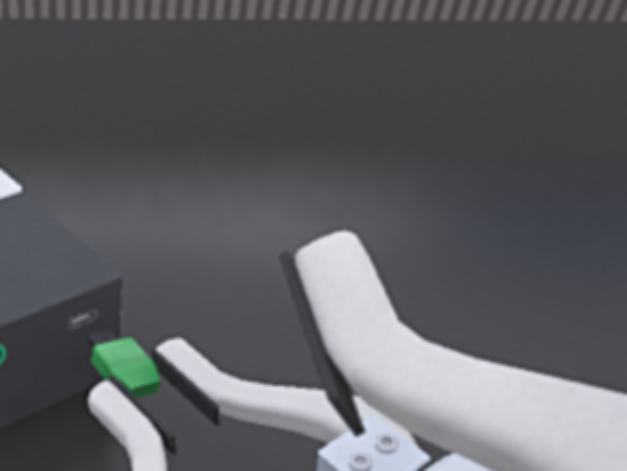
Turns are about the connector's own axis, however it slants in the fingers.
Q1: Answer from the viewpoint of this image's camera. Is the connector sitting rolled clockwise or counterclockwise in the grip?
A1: clockwise
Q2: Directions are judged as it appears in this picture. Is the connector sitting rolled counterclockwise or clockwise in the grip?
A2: clockwise
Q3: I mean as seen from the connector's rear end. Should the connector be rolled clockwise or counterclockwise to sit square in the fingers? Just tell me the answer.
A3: counterclockwise
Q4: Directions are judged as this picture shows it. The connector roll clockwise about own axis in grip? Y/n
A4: yes
